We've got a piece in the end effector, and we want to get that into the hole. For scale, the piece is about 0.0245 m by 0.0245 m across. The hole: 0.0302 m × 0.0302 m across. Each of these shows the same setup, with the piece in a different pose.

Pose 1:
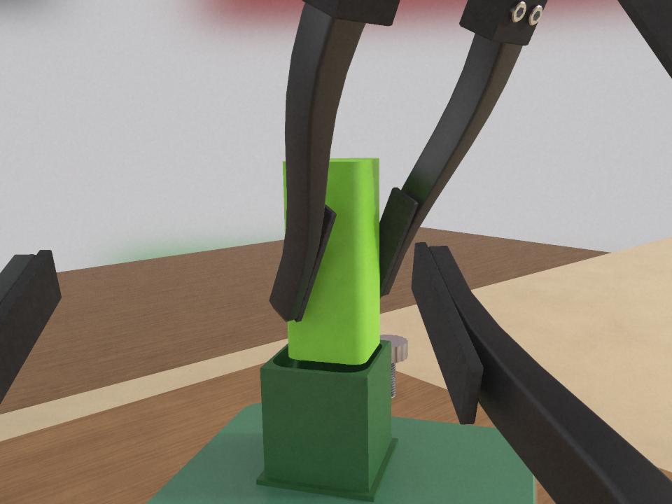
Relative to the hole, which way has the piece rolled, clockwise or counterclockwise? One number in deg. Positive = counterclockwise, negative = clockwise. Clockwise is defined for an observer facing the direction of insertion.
0
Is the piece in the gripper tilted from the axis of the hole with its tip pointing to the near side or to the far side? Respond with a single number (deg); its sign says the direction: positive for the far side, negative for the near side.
0
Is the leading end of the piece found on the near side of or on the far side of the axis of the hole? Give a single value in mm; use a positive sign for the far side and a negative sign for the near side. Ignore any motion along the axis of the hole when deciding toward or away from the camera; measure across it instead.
-0.6
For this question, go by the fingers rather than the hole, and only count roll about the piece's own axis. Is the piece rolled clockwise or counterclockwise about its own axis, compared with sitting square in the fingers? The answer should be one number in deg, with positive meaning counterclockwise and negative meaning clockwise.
31
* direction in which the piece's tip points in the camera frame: [0.02, 0.98, 0.18]

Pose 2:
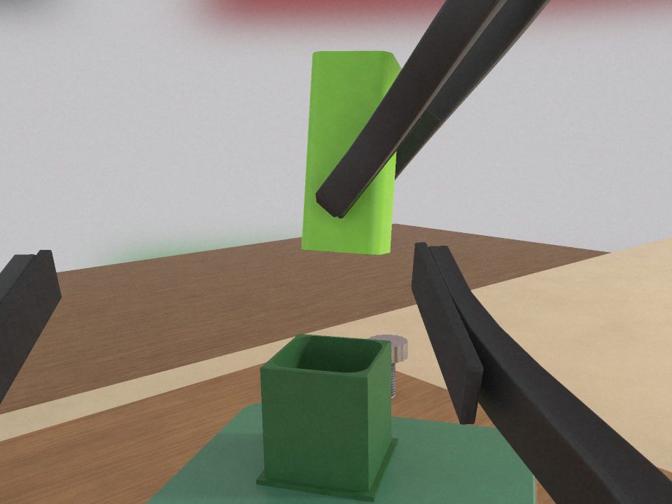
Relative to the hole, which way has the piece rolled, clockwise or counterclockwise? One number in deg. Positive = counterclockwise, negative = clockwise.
2
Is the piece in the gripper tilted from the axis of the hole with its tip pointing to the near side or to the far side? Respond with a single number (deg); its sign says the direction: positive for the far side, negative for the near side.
-8
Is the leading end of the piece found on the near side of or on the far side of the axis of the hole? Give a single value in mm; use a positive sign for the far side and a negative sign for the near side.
5.5
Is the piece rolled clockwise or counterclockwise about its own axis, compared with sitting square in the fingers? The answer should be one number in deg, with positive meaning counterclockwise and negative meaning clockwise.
5
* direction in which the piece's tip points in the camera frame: [-0.06, 1.00, 0.05]

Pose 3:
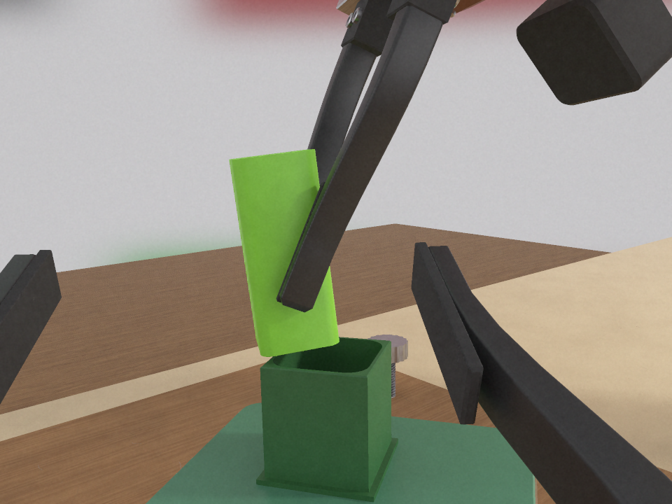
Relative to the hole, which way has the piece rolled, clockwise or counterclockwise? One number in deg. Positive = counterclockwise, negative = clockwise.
28
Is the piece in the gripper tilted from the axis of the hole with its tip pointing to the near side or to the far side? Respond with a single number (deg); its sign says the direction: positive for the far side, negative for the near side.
-1
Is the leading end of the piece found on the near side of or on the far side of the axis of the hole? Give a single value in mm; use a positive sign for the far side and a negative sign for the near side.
3.3
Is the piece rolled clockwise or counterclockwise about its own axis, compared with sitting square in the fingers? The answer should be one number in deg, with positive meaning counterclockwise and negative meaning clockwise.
-3
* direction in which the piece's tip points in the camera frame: [0.12, 0.98, 0.18]

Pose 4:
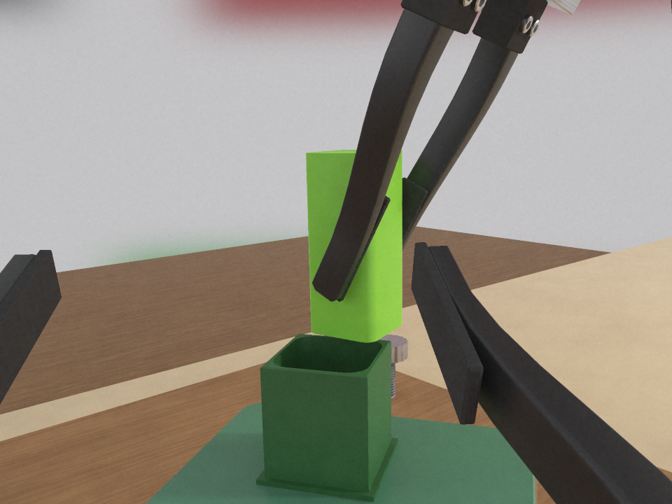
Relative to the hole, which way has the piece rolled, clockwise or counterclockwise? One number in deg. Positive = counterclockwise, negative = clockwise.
-15
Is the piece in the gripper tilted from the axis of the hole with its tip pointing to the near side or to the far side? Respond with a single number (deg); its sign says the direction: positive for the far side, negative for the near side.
1
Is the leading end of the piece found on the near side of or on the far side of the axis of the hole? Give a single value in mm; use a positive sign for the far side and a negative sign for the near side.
15.2
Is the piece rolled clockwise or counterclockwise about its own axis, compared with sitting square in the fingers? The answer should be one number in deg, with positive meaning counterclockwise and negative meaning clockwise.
0
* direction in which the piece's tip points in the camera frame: [0.02, 0.98, 0.20]

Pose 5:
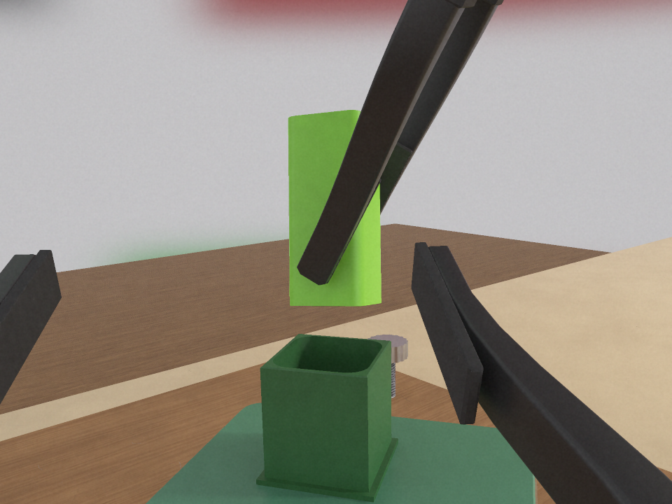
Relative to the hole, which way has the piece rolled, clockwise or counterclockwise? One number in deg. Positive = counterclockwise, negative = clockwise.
-3
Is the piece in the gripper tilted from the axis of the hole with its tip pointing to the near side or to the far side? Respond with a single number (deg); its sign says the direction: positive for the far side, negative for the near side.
-13
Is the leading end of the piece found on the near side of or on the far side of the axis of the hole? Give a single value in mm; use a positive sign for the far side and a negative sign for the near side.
5.5
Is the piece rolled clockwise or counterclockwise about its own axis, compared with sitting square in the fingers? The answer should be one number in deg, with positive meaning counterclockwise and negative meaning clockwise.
2
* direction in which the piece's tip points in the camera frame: [0.01, 1.00, -0.04]

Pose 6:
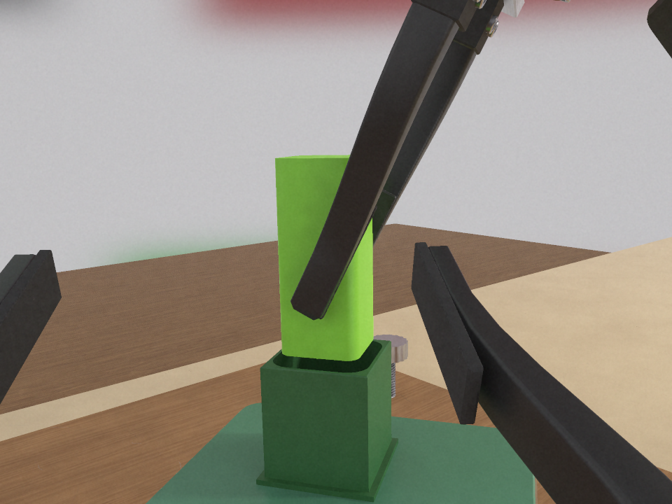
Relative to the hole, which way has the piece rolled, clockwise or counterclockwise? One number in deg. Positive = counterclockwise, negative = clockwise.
0
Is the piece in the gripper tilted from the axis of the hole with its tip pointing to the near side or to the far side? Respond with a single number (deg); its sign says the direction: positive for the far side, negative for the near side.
0
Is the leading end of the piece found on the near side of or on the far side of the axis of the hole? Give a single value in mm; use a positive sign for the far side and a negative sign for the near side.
0.0
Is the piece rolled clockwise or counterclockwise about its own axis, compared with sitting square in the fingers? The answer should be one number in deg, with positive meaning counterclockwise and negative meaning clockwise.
0
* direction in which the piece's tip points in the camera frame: [0.02, 0.98, 0.18]

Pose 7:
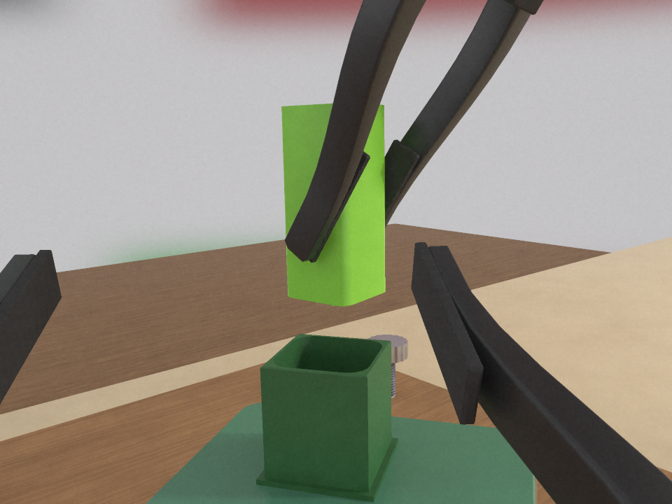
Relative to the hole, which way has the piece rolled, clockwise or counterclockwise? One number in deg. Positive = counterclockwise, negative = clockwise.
-20
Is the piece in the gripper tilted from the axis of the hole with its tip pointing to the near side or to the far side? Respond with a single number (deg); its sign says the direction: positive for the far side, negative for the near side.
0
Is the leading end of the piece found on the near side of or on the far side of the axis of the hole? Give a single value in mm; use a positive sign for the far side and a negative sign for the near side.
7.0
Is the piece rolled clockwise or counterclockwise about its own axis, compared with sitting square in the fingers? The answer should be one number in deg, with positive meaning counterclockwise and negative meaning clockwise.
0
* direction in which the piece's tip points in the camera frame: [0.02, 0.98, 0.18]

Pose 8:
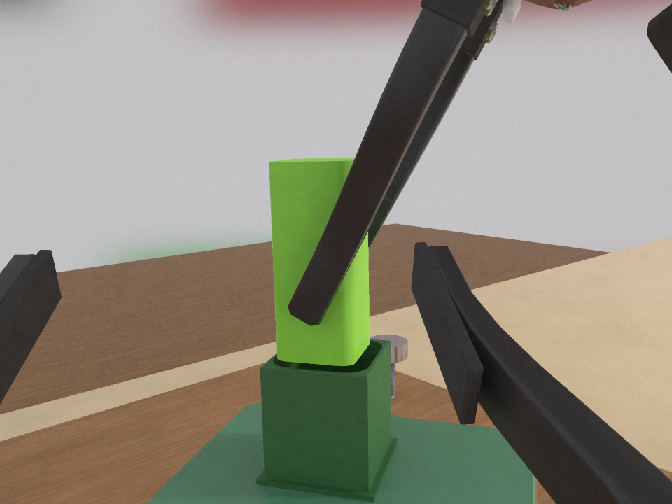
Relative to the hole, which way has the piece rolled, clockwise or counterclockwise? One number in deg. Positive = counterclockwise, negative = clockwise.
0
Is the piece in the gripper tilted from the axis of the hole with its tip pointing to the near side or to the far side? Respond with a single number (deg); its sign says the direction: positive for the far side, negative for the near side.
0
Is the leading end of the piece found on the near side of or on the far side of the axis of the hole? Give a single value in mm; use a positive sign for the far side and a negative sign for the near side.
-2.1
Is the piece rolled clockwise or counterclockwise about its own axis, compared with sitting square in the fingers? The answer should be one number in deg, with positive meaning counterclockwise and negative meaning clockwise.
-3
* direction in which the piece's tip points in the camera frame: [0.02, 0.98, 0.18]
